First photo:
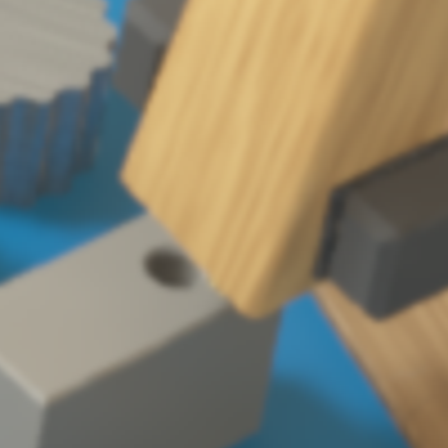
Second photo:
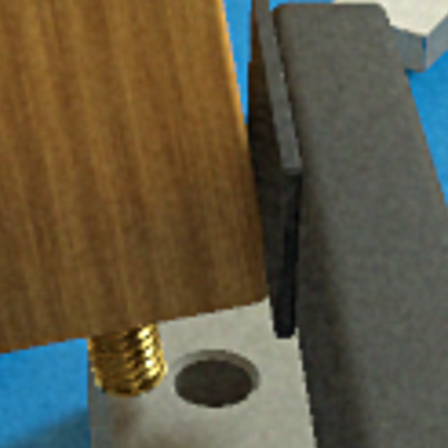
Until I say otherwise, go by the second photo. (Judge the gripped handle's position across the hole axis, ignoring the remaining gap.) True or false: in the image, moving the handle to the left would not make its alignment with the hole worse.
False
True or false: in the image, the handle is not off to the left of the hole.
False
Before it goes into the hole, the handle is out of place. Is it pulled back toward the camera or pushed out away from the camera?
Pulled back
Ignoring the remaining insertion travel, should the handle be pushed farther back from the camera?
Yes.
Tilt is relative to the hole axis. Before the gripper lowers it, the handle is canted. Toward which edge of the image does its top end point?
Left
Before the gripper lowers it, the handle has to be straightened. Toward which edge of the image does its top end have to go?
Right
